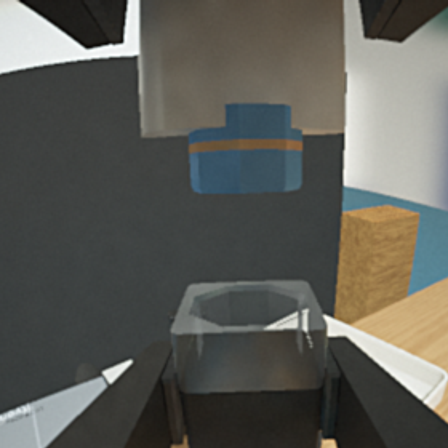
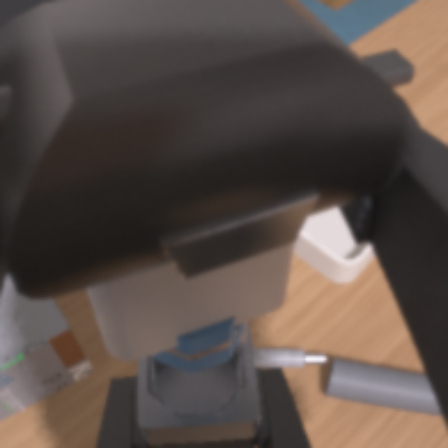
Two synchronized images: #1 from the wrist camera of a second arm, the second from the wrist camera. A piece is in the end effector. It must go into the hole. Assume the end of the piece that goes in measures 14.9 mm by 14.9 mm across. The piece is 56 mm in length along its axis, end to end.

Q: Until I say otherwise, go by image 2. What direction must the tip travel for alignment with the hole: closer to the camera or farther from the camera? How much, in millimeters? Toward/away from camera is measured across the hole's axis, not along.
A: 2 mm farther
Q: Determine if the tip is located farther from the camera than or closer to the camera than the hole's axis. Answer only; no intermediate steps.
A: Closer
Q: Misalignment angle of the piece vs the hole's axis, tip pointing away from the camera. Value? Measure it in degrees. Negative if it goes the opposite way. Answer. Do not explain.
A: 0.0
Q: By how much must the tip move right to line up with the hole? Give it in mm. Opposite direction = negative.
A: 0
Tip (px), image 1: (245, 189)
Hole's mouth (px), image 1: (248, 302)
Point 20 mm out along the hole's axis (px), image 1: (245, 179)
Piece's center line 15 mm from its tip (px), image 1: (243, 89)
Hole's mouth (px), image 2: (196, 370)
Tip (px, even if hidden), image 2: (193, 331)
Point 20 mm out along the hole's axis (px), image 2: (192, 319)
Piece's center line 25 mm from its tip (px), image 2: (187, 236)
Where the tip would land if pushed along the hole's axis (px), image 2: (196, 378)
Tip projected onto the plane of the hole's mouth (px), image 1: (249, 306)
